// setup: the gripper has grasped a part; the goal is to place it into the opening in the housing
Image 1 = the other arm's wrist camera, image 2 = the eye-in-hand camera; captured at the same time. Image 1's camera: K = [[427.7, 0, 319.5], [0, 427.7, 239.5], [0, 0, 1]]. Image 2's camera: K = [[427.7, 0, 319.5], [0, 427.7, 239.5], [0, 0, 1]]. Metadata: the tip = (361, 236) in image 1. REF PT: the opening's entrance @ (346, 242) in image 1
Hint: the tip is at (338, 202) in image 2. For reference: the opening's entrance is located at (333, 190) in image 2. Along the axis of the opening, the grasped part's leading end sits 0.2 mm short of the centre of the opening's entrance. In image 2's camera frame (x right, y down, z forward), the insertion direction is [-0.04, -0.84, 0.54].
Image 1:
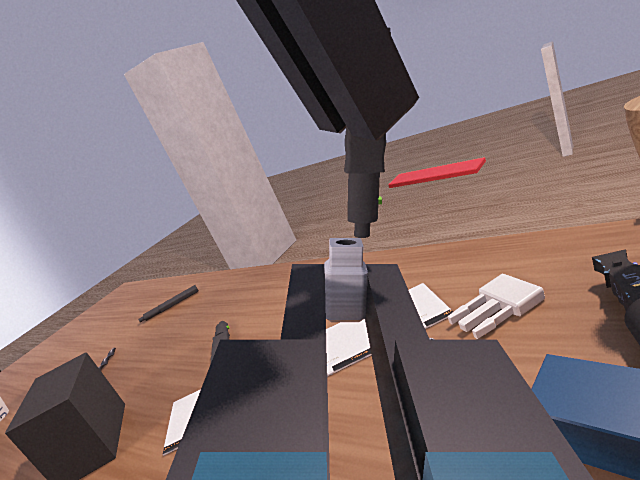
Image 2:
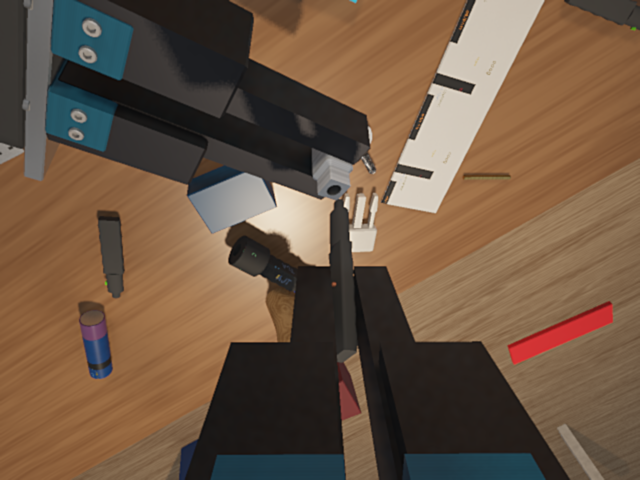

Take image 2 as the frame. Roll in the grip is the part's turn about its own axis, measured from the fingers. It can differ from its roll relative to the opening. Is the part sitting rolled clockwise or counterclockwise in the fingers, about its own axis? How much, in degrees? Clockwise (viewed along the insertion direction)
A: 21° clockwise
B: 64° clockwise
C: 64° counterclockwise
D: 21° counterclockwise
A
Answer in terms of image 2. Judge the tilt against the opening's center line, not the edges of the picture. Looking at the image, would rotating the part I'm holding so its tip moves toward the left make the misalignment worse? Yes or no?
No
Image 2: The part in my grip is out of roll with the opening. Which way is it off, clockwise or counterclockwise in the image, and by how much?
Counterclockwise, by 8°.
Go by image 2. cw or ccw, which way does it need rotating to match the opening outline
cw
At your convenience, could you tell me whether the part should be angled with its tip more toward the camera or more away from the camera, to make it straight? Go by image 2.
Toward
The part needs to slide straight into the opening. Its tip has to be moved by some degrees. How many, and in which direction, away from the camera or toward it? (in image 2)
2 degrees, toward the camera.
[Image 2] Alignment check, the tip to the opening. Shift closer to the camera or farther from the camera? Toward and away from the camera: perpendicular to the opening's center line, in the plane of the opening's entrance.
closer
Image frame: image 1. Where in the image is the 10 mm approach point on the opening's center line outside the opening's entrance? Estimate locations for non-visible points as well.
(346, 208)
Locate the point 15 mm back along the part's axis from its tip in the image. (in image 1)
(363, 187)
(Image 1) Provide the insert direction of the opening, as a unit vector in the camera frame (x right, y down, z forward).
[0.00, 0.95, 0.31]
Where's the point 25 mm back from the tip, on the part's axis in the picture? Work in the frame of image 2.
(340, 262)
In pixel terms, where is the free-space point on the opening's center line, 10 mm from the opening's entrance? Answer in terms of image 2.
(335, 213)
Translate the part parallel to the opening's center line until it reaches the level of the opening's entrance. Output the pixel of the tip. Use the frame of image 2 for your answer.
(338, 202)
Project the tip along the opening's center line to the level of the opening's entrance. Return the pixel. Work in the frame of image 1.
(361, 236)
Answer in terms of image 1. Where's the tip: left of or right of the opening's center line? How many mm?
4.6 mm right
